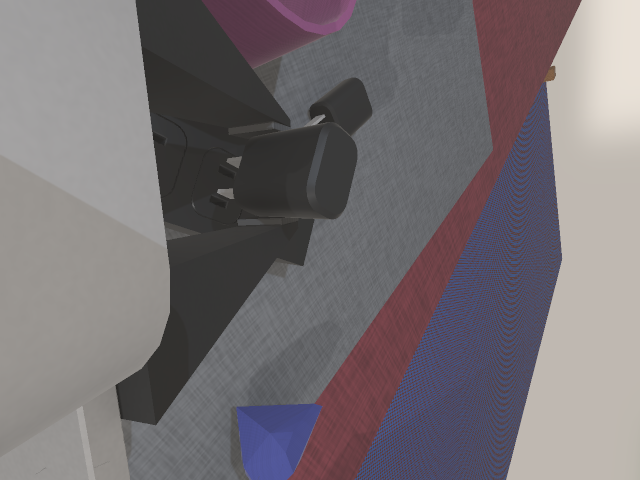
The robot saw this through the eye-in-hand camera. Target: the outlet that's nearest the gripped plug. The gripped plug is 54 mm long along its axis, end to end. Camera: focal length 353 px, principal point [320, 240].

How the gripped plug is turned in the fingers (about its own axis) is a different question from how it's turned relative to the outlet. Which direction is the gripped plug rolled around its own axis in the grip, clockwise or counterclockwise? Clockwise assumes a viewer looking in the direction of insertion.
clockwise

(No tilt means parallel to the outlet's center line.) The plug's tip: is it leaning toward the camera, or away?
toward

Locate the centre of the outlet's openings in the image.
[223, 186]

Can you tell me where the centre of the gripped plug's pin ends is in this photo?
[228, 178]

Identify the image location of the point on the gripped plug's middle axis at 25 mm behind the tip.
[271, 175]

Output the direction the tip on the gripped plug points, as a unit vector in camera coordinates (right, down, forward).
[-0.75, -0.07, 0.65]

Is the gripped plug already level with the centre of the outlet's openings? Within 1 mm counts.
no

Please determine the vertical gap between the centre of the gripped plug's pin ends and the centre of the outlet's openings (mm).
5.4

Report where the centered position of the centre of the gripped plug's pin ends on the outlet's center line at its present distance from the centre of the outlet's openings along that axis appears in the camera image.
[230, 186]

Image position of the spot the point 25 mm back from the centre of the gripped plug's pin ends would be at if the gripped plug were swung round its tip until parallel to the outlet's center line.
[269, 174]

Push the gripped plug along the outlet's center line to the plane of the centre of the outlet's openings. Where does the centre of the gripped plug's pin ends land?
[220, 179]
